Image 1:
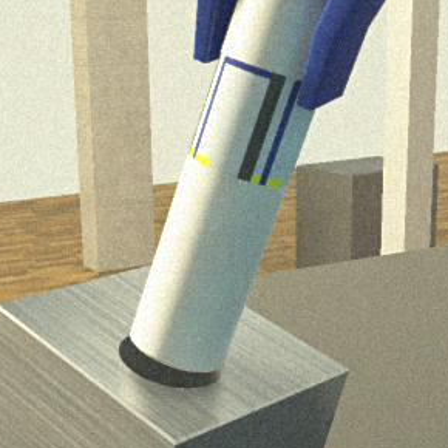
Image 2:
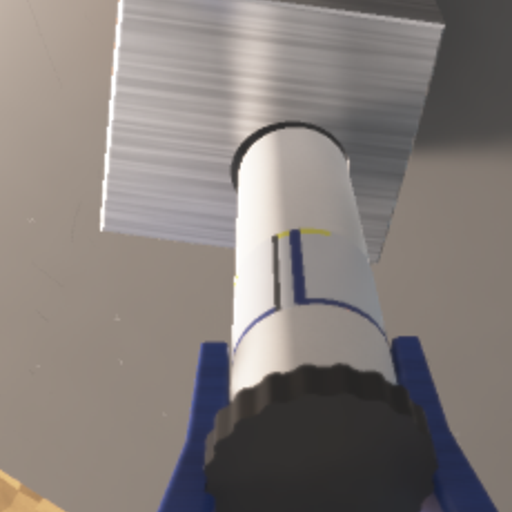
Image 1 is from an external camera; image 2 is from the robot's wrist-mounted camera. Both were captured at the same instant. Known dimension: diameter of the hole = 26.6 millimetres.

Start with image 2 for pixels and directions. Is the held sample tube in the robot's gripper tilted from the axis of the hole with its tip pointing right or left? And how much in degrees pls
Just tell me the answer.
Left, 1°
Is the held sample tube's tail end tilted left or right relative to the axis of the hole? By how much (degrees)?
Right, 1°
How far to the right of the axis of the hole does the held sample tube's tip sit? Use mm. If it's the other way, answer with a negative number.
+1
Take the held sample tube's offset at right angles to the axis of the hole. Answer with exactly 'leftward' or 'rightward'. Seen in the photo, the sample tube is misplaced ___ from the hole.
rightward
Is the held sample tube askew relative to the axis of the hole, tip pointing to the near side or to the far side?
Far side
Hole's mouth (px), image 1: (171, 357)
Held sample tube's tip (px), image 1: (176, 351)
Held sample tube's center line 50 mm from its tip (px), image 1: (242, 158)
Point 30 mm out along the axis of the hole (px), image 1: (196, 249)
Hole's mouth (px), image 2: (290, 172)
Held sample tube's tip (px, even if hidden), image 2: (293, 176)
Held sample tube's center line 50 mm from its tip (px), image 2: (305, 297)
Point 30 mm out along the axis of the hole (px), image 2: (294, 259)
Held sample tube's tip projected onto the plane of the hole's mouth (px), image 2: (293, 171)
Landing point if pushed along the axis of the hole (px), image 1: (174, 358)
